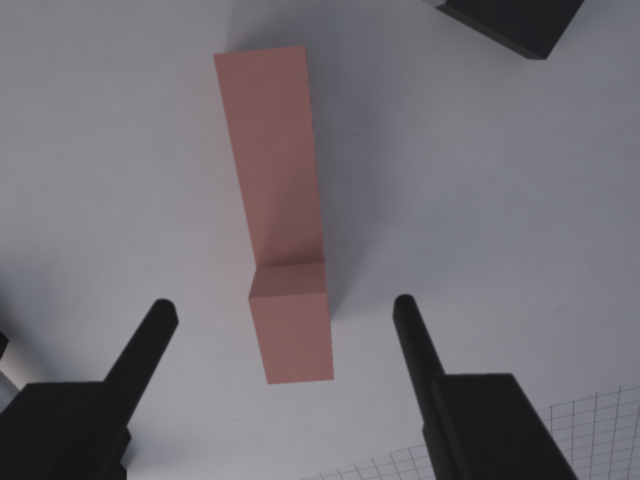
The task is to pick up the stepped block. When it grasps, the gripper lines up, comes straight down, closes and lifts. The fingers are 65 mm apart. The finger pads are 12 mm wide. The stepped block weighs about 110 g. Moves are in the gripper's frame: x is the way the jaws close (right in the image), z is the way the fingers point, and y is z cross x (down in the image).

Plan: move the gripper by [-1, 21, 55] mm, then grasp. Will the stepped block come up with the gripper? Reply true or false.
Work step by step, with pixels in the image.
Open fingertips: [226, 268] and [362, 266]
Their height above the table: 18 mm
Way in: clear.
The fingers overlap it by 23 mm from their tips.
Width at the pads: 32 mm
Once gripped, the pads press on it head-on.
Weight: about 110 g
Center of mass: [289, 256], 5 mm horizontally from the middle of where it's gripped
The pads can hold that.
Answer: true

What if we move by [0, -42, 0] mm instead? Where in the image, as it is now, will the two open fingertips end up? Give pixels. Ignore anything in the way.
[143, 177] and [406, 173]
